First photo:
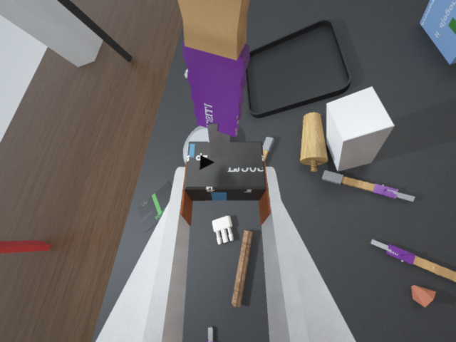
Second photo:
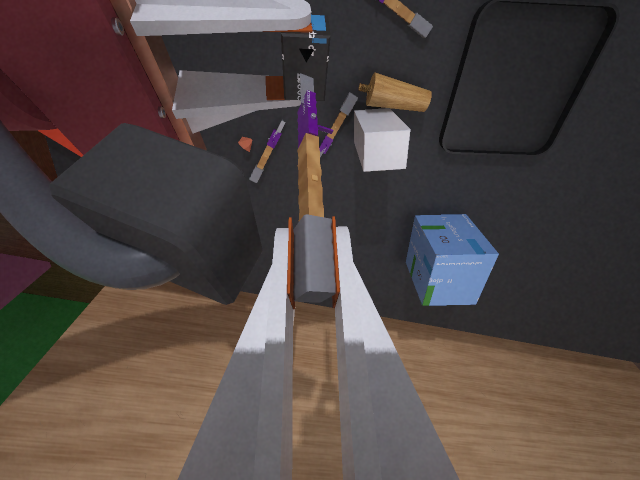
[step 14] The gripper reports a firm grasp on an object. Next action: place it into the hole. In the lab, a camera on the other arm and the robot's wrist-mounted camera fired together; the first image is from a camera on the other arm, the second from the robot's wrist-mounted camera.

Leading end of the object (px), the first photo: (219, 152)
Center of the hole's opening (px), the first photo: (205, 162)
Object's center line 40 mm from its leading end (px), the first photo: (215, 10)
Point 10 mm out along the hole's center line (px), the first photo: (201, 148)
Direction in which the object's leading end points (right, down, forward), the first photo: [-0.04, 0.41, 0.91]
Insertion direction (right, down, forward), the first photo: [-0.02, 0.41, 0.91]
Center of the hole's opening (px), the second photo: (306, 53)
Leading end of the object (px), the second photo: (305, 79)
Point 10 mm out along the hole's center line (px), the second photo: (307, 68)
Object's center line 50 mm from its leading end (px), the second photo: (309, 176)
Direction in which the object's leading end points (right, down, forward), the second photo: [-0.06, -0.89, 0.45]
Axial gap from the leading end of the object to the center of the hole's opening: 8 mm
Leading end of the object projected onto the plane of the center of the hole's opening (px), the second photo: (304, 66)
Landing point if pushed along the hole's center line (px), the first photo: (219, 163)

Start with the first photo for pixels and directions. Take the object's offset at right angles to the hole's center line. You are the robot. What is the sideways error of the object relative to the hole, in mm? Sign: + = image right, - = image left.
+5 mm

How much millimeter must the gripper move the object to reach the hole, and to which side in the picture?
5 mm to the left

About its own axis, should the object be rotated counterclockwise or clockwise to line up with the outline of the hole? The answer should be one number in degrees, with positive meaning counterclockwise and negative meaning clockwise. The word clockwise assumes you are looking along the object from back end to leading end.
20

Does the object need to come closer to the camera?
No.

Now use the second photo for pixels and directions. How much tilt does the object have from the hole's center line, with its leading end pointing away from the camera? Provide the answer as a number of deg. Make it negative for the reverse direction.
-1

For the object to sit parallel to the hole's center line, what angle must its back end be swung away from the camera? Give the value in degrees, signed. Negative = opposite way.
-1
